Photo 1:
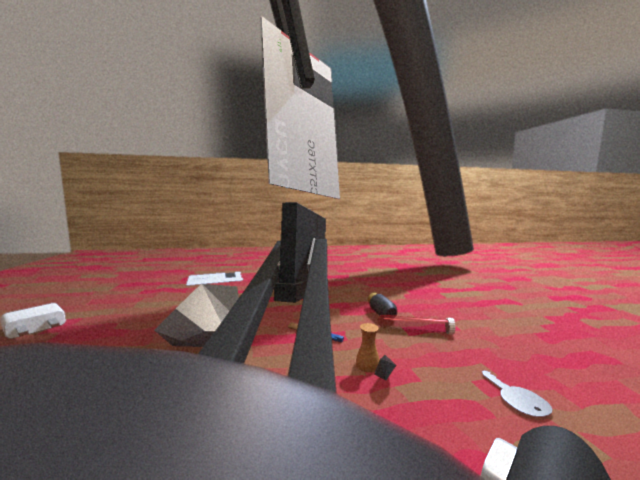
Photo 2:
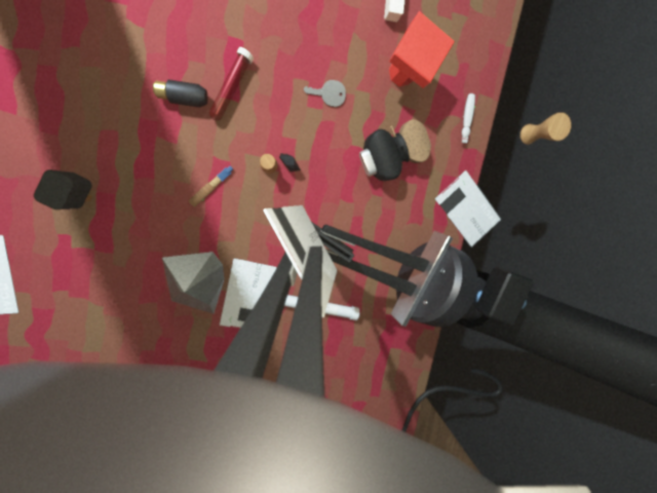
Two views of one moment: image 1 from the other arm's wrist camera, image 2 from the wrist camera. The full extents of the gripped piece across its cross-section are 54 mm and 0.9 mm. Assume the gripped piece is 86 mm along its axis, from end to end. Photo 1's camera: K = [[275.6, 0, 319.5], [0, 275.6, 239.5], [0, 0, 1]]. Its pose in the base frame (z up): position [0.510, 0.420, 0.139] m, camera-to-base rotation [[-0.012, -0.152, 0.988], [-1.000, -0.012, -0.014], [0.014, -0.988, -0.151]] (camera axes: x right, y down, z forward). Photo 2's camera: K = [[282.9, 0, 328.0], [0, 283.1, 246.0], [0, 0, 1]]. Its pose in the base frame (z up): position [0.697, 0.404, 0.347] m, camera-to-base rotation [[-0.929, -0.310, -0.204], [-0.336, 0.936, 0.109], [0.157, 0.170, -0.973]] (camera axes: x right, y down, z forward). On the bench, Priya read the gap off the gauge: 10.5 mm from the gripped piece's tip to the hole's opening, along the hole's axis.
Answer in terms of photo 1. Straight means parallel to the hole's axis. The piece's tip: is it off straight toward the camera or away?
Toward, by 3°.

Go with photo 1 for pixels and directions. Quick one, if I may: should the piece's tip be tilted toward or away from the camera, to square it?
Away

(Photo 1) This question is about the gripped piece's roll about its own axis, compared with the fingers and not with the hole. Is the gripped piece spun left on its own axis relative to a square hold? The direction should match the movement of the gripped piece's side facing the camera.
no

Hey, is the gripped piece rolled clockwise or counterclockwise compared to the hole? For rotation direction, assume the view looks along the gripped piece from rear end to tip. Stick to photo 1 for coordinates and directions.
clockwise

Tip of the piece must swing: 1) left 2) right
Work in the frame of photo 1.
1

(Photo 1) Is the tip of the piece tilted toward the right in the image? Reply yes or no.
yes

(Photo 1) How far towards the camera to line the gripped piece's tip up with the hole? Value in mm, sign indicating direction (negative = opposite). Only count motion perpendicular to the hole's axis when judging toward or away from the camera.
0.2
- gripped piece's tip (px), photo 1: (309, 192)
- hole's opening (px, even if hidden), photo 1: (308, 211)
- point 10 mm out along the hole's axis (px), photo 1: (308, 193)
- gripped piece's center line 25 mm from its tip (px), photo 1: (306, 148)
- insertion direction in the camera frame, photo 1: [-0.03, 1.00, -0.04]
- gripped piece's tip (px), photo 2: (319, 238)
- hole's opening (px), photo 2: (320, 237)
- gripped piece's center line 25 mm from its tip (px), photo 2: (314, 243)
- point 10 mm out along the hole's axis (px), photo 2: (319, 238)
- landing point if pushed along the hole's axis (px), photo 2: (319, 237)
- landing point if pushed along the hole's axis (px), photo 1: (308, 211)

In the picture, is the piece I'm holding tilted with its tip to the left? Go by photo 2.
No

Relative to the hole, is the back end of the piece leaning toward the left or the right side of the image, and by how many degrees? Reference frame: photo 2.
Toward the left side, 5 degrees
